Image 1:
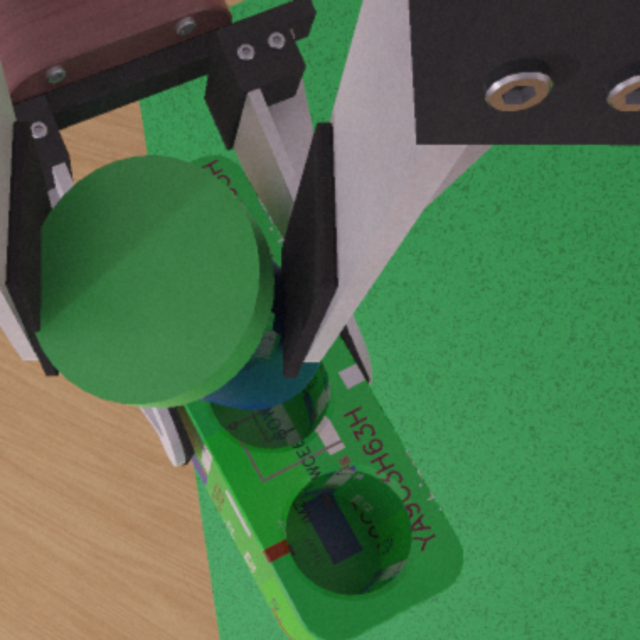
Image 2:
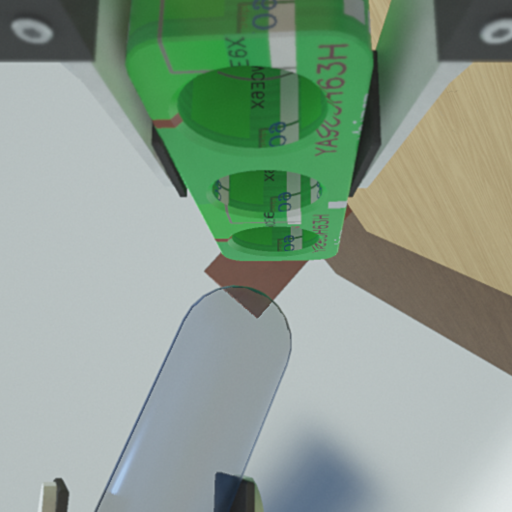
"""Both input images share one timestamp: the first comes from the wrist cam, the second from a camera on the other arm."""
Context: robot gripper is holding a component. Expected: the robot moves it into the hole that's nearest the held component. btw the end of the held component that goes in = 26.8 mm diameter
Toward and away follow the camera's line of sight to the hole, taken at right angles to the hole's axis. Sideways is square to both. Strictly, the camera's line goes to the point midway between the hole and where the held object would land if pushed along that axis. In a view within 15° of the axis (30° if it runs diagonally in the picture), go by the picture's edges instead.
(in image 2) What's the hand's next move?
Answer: Swing the component's tail end 22° right and 3° closer to the camera, pivoting on its tip. Move the component 2 mm right and 2 mm farther from the camera. Then slide it straight in.
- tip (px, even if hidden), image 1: (269, 348)
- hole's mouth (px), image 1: (269, 387)
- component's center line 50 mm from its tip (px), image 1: (195, 309)
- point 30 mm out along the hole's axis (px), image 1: (286, 345)
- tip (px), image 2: (257, 291)
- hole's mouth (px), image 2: (267, 197)
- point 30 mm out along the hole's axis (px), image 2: (266, 312)
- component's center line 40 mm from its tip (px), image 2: (186, 454)
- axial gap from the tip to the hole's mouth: 25 mm
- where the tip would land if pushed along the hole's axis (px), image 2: (258, 193)
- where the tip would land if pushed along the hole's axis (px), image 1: (257, 383)
